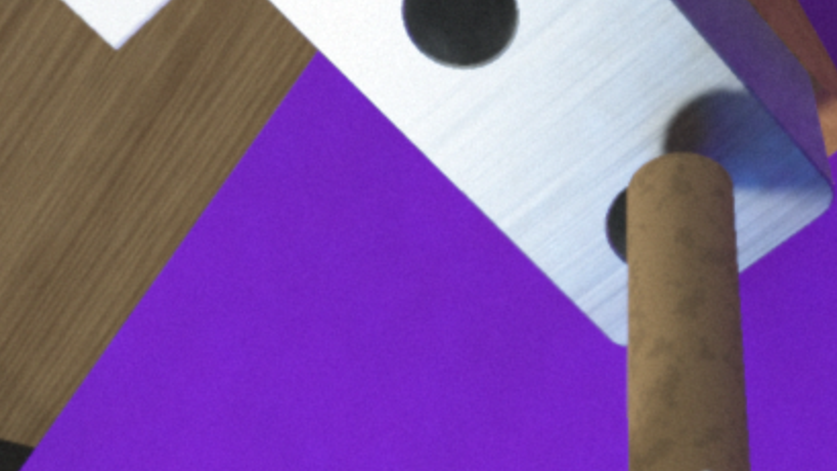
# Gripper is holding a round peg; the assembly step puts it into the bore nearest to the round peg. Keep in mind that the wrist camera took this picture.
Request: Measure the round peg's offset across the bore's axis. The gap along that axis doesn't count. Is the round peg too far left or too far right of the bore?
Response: right
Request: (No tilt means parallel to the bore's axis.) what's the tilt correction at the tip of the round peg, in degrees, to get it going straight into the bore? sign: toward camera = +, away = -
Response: -18°
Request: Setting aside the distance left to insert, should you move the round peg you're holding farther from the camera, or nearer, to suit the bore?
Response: Farther
